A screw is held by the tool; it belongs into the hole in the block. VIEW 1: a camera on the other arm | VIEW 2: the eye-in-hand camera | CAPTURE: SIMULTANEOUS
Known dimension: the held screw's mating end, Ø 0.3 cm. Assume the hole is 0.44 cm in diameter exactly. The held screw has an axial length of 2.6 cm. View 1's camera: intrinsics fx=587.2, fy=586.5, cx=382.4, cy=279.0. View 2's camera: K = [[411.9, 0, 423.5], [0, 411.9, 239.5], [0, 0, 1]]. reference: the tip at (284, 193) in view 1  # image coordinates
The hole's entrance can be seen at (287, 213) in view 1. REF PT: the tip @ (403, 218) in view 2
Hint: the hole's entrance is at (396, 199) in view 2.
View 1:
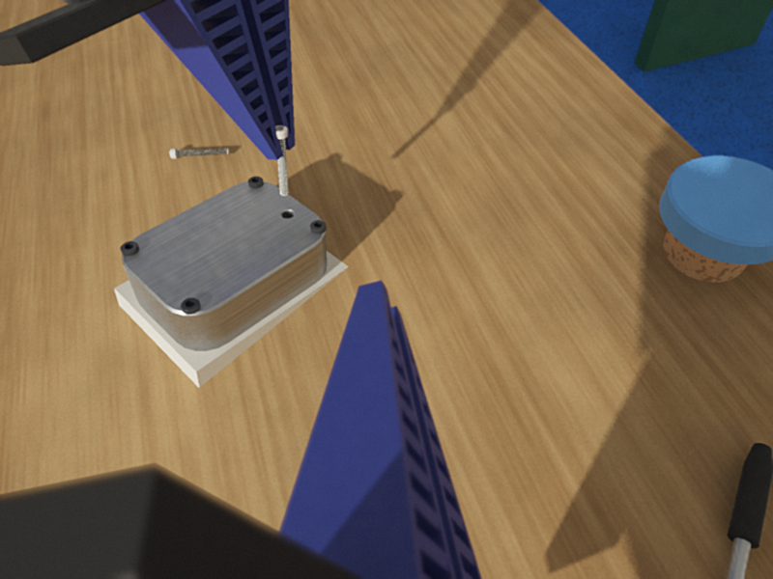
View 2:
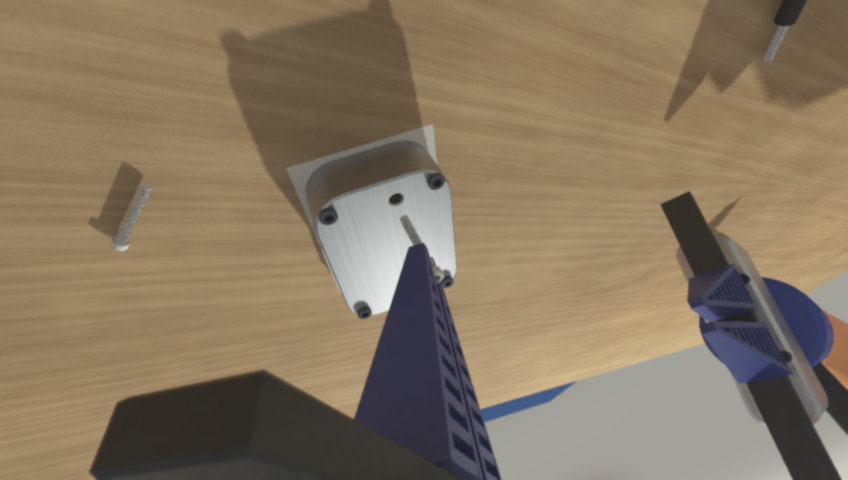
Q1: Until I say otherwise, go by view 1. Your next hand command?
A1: It's lined up and straight, so guide it straight in.
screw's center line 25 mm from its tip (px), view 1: (280, 132)
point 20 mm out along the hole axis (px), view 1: (283, 169)
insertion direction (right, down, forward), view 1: [-0.05, 0.68, 0.73]
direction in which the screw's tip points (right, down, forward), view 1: [-0.07, 0.69, 0.72]
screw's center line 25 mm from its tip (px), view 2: (434, 275)
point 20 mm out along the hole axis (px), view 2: (417, 240)
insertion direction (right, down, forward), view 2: [-0.35, -0.66, 0.67]
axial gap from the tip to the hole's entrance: 9.3 mm
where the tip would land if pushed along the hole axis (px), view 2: (394, 200)
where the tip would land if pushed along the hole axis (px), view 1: (286, 213)

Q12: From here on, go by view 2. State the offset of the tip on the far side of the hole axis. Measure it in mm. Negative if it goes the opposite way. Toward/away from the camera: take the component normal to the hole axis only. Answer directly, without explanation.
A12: 0.0
